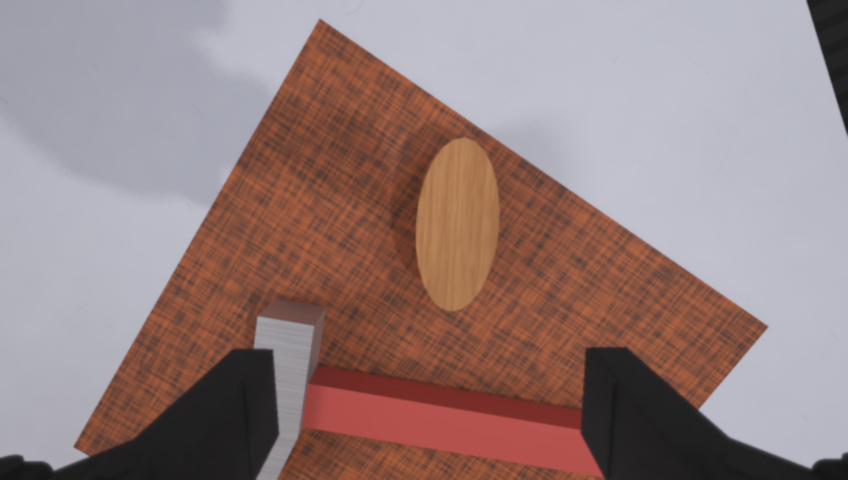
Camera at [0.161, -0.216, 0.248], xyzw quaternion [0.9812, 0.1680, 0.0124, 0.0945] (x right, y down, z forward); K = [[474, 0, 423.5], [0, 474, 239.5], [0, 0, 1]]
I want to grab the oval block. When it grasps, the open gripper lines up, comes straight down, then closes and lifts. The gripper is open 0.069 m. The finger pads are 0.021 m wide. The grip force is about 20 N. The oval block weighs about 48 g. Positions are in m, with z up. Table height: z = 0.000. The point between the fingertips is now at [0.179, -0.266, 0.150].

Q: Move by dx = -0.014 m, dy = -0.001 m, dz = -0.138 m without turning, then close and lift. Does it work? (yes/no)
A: no

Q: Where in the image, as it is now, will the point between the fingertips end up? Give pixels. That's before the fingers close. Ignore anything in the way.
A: [401, 249]
